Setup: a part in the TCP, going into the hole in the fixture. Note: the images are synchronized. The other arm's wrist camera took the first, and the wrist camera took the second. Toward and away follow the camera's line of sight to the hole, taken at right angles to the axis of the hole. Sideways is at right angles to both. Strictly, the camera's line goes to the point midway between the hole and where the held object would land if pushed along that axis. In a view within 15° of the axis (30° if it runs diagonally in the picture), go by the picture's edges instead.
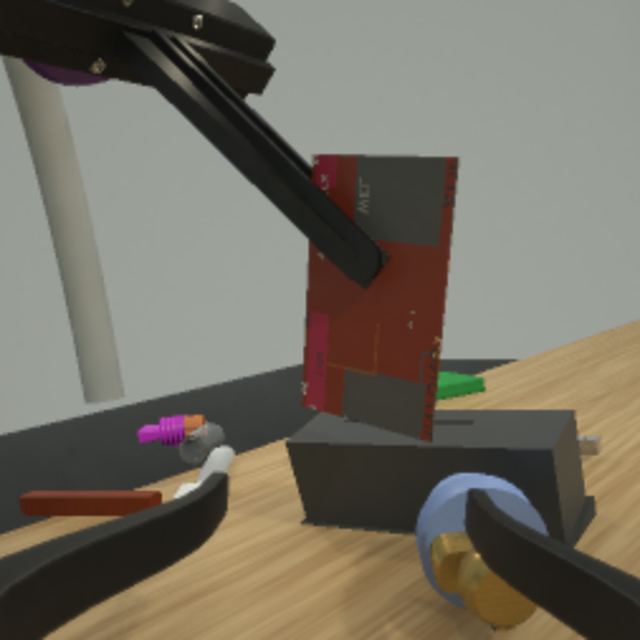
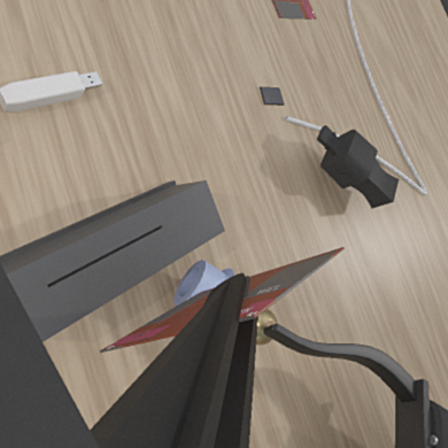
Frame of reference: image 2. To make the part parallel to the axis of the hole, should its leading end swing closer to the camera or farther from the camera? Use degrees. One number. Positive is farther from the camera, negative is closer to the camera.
0
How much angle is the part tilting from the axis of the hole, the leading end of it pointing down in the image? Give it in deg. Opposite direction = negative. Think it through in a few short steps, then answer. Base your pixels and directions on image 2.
Leading end at (156,318)
50 mm back along its center line: (231,297)
If it were straight, that would be at (224,341)
The difference has a component of 44.1 px up in the image
At about 3.04 px/mm, that's 44.1 / 3.04 = 14.5 mm
Its tail end leans asin(14.5 / 50) = 17° that way, so its leading end points down in the image
So: 17
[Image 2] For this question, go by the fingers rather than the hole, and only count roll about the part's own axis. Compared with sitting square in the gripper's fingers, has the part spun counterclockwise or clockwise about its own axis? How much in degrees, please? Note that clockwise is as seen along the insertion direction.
8 degrees clockwise
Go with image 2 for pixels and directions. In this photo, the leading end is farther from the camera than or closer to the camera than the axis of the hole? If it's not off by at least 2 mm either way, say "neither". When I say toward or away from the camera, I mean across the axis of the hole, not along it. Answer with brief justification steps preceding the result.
Image 2: leading end at (156,318), hole at (110,253)
Image 1: leading end at (362,422), hole at (405,422)
Let g be the gap along the axis, d the offset away from image 2's camera, and s the offset downward in image 2
s ≈ 22.2 mm
In image 2 it looks 23.7 mm out along the axis: 0.37 g + 0.92 d - 0.14 s = 23.7
In image 1 it looks 2.7 mm out along the axis: 0.92 g - 0.37 d - 0.12 s = 2.7
Solving: g = 15.1 mm, d = 23.1 mm
So: Farther
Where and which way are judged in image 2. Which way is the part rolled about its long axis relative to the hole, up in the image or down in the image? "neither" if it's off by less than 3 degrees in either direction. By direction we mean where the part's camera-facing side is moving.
Up
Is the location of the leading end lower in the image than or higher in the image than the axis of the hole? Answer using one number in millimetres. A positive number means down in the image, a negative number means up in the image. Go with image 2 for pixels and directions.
22.2
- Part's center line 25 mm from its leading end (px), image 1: (367,350)
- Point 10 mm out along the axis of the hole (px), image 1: (400,397)
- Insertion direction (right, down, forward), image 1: [0.22, 0.92, 0.34]
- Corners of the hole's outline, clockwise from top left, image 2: (49,283), (160,225), (161,228), (50,286)
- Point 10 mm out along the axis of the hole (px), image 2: (119,254)
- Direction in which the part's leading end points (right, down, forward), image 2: [-0.72, 0.38, 0.58]
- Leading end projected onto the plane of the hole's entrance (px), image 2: (141,313)
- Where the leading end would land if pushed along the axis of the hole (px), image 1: (372,462)
